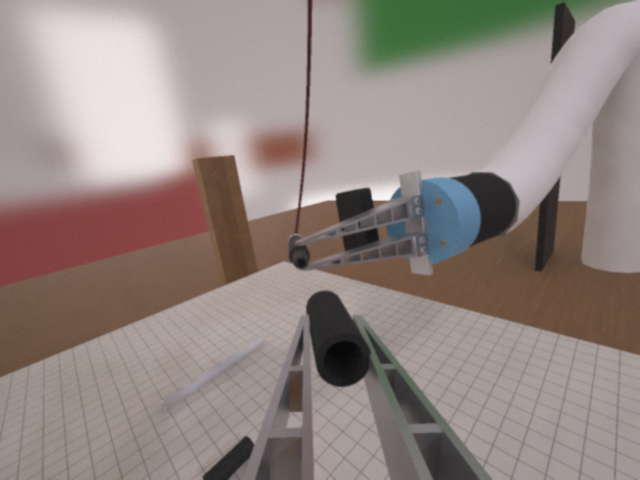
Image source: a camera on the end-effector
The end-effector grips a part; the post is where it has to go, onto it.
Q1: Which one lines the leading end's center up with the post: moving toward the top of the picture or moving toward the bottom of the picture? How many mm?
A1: Up, 7.1 mm
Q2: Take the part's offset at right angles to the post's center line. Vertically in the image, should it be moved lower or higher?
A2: Higher
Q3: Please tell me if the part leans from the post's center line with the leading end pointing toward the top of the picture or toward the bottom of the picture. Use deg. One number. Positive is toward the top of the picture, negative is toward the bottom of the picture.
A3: 0
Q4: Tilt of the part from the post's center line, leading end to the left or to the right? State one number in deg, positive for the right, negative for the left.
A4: 0
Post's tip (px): [301, 262]
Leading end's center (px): [324, 308]
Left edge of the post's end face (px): [294, 263]
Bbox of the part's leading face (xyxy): [305, 290, 342, 325]
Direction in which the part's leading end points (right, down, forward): [-0.11, -0.10, 0.99]
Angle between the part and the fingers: 8°
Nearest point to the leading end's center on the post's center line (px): [308, 289]
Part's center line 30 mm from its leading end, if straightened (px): [339, 347]
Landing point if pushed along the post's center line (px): [311, 275]
